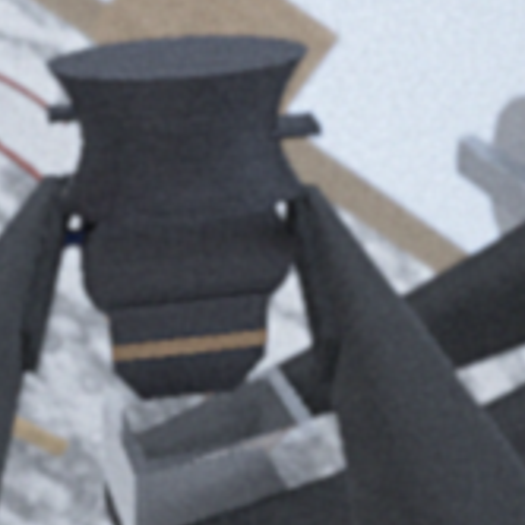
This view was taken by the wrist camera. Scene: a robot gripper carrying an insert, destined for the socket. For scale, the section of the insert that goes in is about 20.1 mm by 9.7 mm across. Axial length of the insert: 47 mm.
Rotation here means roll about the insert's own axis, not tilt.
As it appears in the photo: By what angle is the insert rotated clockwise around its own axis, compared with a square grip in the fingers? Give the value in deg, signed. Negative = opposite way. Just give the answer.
-8.5
